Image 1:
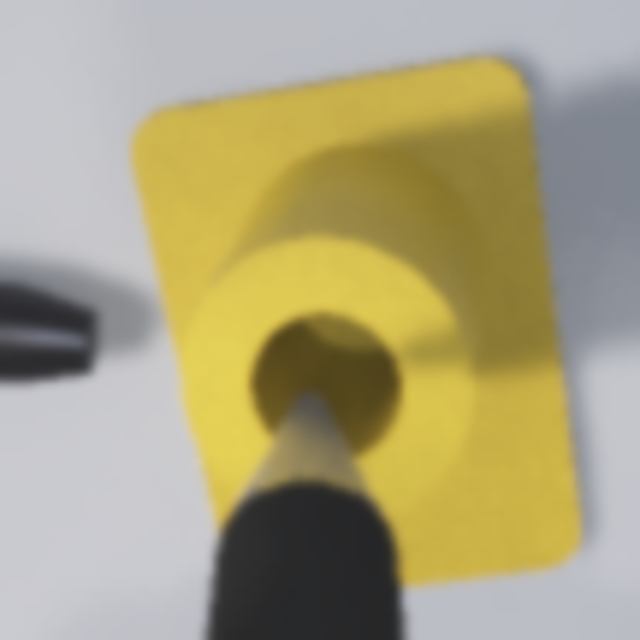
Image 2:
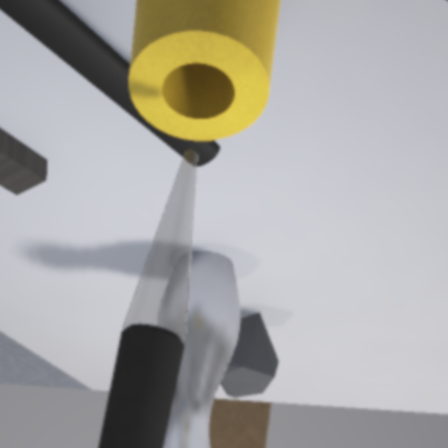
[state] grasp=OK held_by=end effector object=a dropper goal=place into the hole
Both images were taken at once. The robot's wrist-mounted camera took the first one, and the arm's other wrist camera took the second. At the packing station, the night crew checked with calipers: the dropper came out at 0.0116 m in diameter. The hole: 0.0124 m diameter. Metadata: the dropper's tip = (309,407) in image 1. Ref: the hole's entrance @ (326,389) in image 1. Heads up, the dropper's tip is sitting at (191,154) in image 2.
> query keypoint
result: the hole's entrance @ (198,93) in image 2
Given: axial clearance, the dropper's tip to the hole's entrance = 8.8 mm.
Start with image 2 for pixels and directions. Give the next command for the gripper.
Swing the dropper's tail end 5.7° to the right, pivoting on its tip. Move the dropper 1 mm toward the viewer. Then guide it straight in.
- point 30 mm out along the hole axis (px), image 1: (282,528)
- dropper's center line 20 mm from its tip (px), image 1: (308,500)
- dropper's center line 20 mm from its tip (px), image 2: (167,271)
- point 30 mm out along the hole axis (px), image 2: (177,277)
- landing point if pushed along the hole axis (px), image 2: (197,99)
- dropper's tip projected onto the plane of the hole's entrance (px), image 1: (321,372)
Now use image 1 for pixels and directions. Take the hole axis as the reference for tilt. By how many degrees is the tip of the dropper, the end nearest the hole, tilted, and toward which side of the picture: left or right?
5.2° to the left
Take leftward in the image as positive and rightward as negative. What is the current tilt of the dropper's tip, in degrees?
5.2°
